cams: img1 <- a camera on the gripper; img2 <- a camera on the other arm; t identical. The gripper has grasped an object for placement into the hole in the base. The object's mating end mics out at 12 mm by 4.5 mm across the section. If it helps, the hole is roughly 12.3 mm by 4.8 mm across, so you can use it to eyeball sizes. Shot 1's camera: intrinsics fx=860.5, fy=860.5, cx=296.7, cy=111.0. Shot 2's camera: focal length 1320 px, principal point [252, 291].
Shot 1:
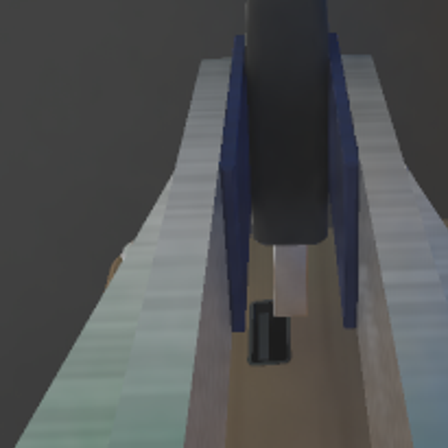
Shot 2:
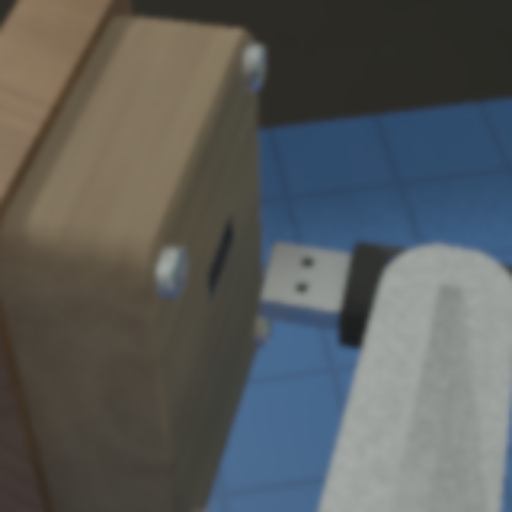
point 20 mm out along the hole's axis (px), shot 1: [256, 213]
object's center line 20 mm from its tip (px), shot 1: [288, 162]
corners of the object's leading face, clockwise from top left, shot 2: [274, 240], [272, 261], [258, 318], [259, 298]

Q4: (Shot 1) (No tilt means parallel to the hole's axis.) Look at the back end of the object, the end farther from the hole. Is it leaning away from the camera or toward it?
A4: Away
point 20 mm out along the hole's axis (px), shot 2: [354, 277]
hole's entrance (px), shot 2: [220, 256]
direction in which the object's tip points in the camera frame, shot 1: [0.01, 0.91, 0.42]
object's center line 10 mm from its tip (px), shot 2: [332, 290]
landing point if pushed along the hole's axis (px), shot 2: [222, 272]
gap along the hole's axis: 6.8 mm
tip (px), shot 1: [290, 290]
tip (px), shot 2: [266, 279]

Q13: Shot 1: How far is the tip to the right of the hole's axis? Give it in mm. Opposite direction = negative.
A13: +3.6

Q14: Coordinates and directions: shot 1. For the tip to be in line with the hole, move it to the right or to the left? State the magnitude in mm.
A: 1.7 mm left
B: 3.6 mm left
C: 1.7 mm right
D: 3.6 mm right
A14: B
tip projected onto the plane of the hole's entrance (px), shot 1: [294, 328]
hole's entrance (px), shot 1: [269, 330]

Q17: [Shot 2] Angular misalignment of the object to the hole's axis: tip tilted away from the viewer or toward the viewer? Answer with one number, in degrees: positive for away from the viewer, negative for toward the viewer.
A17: -4.6

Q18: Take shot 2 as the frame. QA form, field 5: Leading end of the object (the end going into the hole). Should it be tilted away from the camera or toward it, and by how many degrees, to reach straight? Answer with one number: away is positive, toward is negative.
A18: 4.6°
